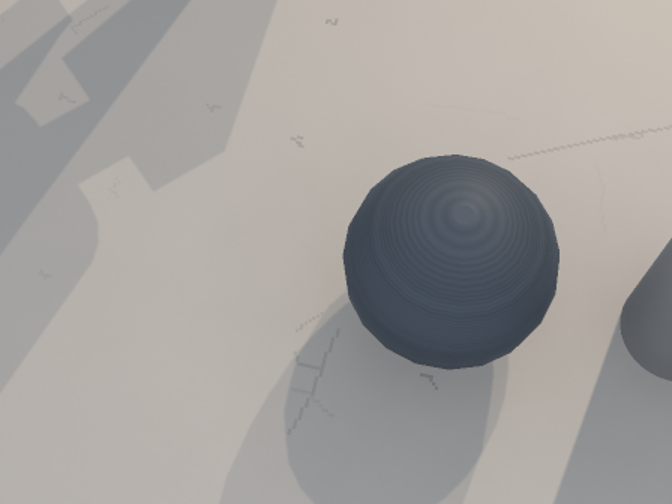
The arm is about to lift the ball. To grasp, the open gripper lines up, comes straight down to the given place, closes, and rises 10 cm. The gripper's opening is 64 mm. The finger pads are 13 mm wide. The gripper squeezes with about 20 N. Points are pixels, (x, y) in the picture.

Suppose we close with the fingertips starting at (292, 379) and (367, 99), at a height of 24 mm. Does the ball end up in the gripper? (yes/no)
no
